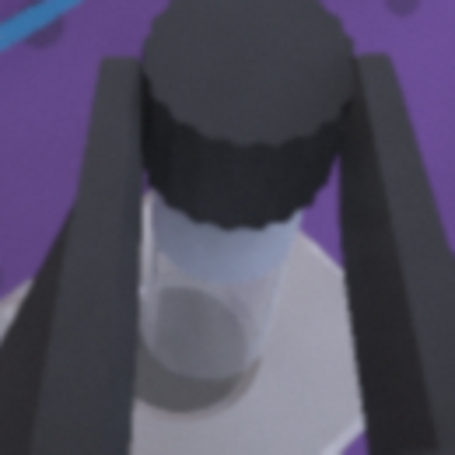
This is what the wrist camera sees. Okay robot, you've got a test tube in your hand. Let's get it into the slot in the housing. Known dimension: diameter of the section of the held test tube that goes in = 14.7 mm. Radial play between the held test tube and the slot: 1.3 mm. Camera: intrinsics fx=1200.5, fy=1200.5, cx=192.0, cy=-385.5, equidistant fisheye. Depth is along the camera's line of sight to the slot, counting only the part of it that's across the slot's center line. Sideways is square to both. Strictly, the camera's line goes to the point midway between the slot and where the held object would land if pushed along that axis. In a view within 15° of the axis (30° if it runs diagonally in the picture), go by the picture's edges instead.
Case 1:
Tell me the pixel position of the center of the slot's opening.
(180, 345)
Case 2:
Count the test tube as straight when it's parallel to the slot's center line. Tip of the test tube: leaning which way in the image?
Right
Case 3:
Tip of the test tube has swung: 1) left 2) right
2
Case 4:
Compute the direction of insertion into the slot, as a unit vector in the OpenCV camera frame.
[-0.14, 0.76, 0.63]
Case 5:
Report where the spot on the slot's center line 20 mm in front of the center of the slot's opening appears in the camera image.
(204, 300)
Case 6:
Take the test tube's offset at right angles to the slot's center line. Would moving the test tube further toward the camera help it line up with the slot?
Yes
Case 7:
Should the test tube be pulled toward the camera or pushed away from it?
pulled
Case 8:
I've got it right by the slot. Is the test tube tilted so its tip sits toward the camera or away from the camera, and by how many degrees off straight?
Tip toward the camera, 6°
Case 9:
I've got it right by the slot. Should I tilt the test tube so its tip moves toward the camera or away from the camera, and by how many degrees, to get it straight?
Tip away from the camera, 6°
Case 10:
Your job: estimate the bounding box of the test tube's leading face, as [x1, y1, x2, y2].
[149, 282, 260, 377]
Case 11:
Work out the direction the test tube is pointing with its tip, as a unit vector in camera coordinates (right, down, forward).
[-0.06, 0.86, 0.51]
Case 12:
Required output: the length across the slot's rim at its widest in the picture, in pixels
140 px
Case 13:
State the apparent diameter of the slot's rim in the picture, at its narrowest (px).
126 px
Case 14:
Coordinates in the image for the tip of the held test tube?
(204, 329)
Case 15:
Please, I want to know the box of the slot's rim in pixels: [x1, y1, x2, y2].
[110, 283, 249, 410]
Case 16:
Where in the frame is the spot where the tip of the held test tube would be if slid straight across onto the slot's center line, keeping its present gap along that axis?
(189, 329)
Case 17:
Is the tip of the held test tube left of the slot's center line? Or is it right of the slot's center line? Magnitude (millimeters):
right, 2 mm
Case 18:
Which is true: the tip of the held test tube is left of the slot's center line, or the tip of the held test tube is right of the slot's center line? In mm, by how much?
right, 2 mm
